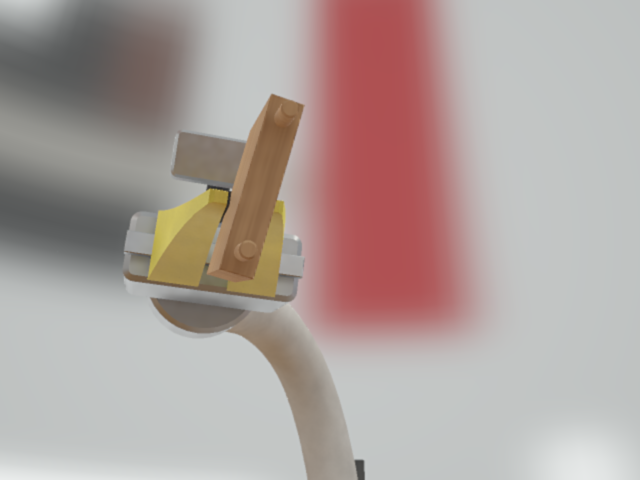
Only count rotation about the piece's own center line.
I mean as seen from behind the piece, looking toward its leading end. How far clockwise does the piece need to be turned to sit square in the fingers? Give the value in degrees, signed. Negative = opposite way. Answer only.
8
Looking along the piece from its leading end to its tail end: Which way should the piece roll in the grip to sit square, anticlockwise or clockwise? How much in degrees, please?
anticlockwise, 8 deg
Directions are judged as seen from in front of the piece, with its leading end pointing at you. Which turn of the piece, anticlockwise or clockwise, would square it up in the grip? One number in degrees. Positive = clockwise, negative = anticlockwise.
-8
